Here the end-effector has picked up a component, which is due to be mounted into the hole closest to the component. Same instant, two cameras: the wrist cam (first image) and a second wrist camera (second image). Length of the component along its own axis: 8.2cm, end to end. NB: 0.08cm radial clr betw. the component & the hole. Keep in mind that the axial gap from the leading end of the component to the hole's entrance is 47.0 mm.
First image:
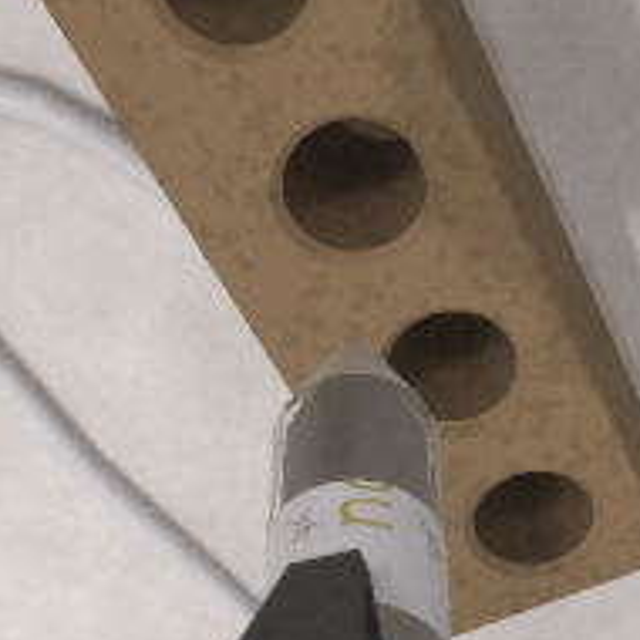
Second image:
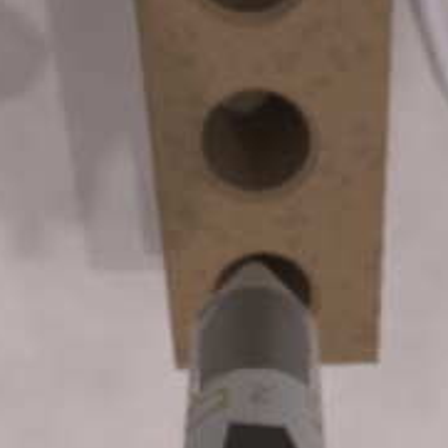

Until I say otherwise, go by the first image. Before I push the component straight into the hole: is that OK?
Yes. It's lined up and straight, so slide it straight in.
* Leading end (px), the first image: [355, 358]
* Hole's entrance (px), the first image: [353, 193]
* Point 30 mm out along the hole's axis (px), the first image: [353, 294]
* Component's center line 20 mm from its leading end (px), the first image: [355, 446]
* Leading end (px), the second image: [253, 275]
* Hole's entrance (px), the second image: [255, 146]
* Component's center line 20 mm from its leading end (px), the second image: [254, 342]
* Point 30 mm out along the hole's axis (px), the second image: [256, 223]
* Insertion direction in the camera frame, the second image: [0.01, -0.71, 0.70]
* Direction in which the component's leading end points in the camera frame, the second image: [0.00, -0.71, 0.71]
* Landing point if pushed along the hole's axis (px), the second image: [253, 147]
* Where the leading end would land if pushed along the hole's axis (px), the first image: [355, 191]
